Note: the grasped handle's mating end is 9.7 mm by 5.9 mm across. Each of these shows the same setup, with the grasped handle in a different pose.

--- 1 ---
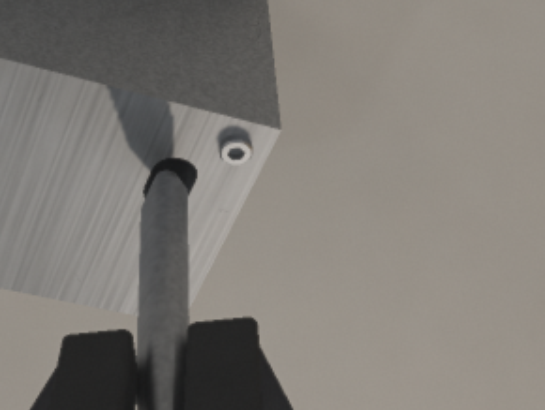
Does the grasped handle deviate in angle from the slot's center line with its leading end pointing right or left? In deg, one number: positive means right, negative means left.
0
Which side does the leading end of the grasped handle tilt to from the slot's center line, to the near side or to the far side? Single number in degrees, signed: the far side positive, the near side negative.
0
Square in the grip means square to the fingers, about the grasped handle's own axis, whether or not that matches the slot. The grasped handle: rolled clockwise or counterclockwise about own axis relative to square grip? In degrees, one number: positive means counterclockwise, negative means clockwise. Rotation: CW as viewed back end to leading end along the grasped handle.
-25
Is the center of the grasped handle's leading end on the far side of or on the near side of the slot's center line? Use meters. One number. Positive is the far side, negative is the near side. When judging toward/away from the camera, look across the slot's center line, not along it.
-0.0020
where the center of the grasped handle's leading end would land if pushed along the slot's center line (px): [164, 173]
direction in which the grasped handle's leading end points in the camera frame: [-0.09, -0.61, 0.79]

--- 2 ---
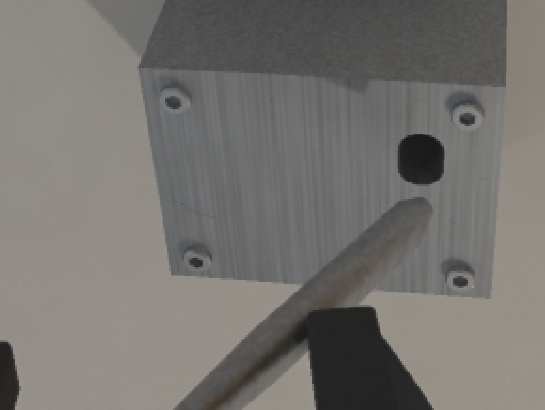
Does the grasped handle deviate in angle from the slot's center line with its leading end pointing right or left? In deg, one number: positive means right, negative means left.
+32
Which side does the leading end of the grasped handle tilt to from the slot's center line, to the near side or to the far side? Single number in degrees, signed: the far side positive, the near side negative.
0
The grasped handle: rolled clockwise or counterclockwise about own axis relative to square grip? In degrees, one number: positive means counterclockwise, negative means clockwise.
-14
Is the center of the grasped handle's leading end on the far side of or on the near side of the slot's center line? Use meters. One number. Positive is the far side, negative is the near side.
-0.0010
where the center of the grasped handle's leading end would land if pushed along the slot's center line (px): [427, 156]
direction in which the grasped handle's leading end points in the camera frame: [0.64, -0.46, 0.62]

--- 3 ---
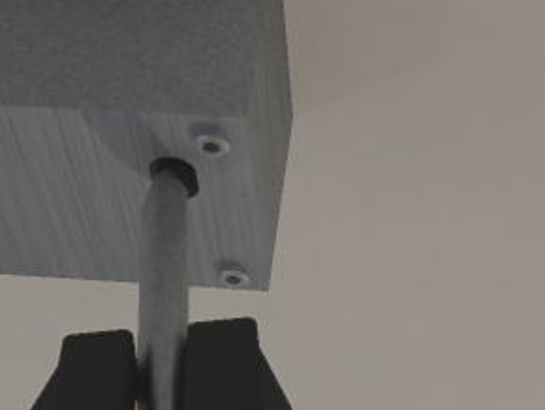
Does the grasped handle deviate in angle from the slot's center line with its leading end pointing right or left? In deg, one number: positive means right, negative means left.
-8
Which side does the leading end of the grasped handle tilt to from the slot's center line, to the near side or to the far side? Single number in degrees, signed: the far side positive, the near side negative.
+12
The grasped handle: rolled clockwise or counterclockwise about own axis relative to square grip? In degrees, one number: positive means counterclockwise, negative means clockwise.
-23
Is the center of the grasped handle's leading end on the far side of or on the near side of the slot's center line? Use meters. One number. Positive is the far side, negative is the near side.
+0.0007
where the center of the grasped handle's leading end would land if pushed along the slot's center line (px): [165, 179]
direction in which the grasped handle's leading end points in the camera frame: [-0.09, -0.61, 0.79]

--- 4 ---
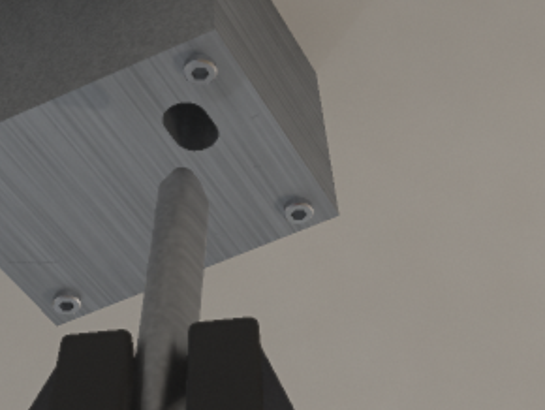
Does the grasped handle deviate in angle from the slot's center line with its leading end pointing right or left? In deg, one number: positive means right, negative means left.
+6
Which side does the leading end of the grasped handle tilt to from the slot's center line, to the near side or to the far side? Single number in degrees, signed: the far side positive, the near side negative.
0
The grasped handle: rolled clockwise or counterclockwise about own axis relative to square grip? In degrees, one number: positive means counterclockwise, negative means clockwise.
+25
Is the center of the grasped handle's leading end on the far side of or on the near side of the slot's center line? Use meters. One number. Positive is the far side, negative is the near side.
+0.0010
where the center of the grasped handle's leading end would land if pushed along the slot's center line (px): [184, 131]
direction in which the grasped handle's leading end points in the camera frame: [0.00, -0.63, 0.78]

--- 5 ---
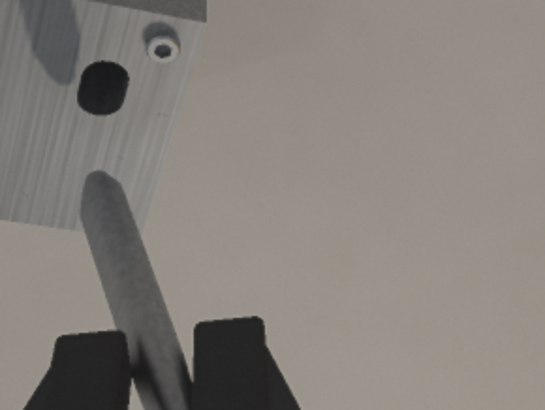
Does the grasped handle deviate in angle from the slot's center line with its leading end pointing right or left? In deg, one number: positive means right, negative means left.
-17
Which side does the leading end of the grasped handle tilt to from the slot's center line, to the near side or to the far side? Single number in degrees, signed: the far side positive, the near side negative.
-1
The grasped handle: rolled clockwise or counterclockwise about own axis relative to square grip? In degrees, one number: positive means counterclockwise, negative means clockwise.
-20
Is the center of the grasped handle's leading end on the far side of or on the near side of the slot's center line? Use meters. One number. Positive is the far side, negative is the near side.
+0.0104
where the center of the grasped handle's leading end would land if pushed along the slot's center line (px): [98, 138]
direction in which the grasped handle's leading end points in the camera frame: [-0.36, -0.62, 0.70]

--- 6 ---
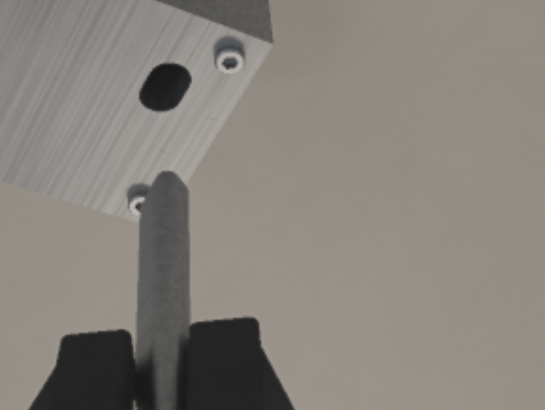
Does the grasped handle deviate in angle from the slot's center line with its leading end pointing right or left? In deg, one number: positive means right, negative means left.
0
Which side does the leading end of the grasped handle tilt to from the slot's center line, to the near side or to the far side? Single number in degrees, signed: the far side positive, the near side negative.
0
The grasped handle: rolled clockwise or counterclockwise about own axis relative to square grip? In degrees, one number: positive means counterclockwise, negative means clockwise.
-31
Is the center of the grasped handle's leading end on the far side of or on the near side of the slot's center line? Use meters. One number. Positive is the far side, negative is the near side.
+0.0004
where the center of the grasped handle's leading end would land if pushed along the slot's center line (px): [165, 89]
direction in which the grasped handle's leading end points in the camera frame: [-0.09, -0.61, 0.79]

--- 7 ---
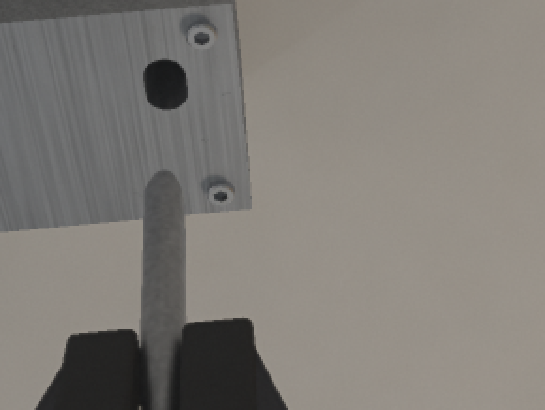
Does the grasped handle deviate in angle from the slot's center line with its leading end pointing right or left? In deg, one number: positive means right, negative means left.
0
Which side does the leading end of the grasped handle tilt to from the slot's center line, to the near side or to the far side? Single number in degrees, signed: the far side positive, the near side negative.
0
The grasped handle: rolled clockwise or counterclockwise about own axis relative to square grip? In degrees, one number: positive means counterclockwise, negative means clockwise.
0
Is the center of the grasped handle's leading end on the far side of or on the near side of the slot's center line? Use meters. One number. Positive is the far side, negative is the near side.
0.0000
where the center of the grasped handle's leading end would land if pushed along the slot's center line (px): [165, 85]
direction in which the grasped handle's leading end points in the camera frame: [-0.09, -0.61, 0.79]

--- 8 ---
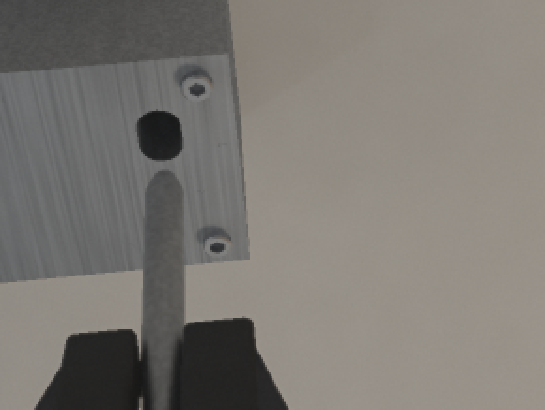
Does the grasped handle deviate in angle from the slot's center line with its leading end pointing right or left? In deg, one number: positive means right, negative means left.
0
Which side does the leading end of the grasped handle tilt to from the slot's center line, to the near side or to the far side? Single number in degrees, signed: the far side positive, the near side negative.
0
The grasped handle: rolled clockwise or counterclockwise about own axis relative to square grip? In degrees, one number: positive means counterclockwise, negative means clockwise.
-6
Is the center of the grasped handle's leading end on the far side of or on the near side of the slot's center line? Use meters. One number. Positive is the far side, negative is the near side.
-0.0023
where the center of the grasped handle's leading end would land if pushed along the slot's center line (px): [165, 125]
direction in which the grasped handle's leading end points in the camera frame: [-0.09, -0.61, 0.79]
